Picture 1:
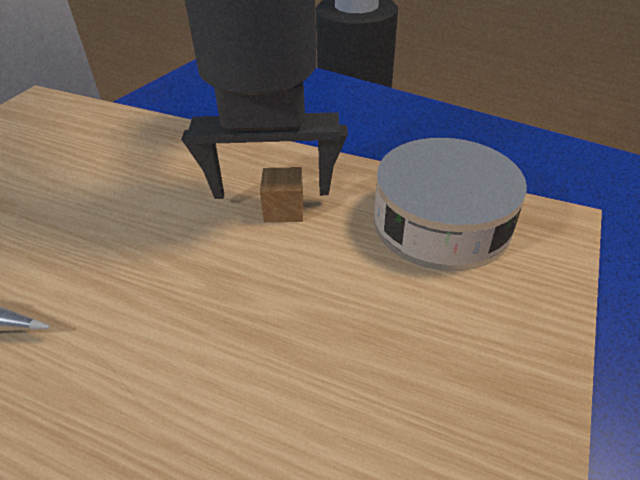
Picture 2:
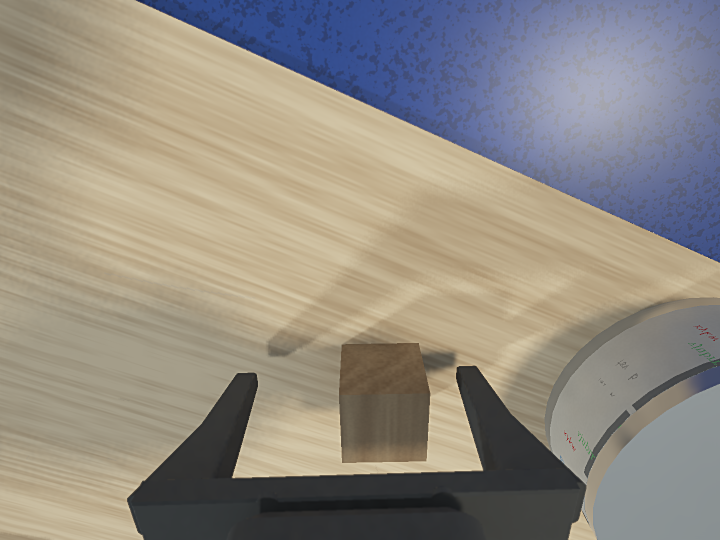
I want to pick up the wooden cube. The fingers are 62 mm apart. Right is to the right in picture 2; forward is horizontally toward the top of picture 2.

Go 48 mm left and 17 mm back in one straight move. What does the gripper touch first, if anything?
The wooden cube
